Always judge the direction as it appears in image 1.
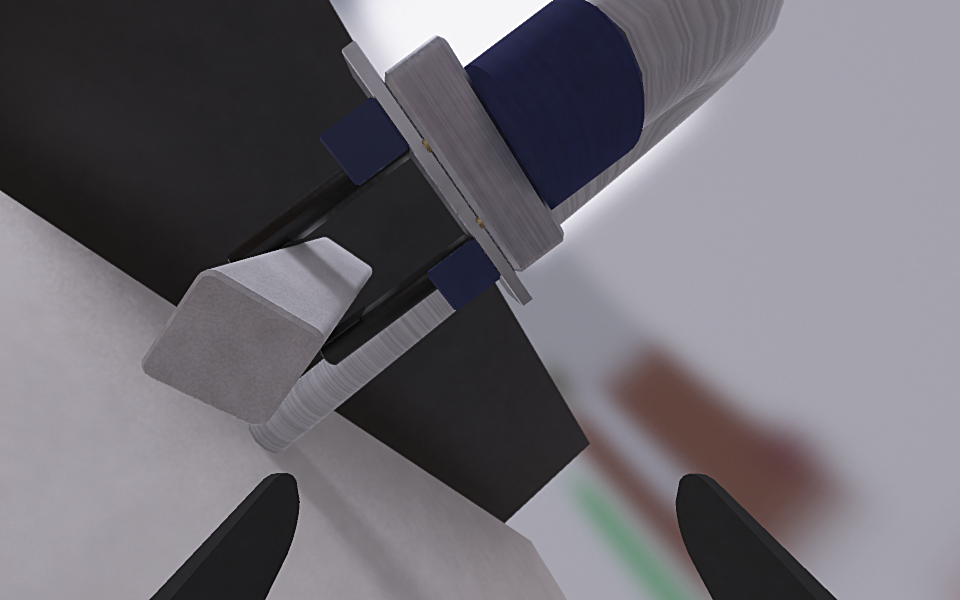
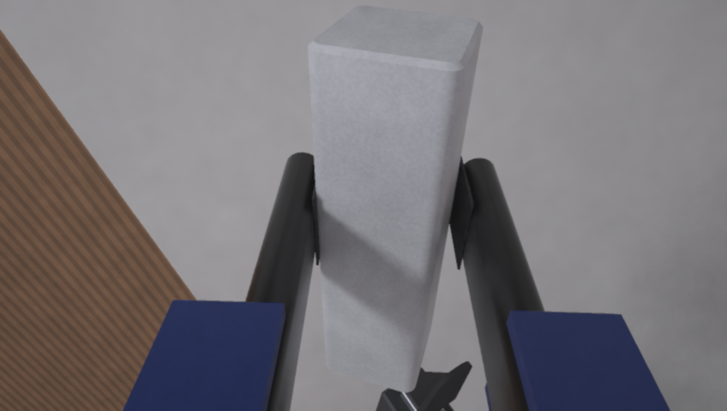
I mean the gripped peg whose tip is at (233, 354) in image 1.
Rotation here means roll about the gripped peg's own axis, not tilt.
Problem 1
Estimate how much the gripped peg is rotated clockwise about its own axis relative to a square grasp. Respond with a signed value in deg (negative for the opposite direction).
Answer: -17
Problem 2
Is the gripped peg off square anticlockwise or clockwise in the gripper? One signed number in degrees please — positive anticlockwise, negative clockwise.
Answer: 17
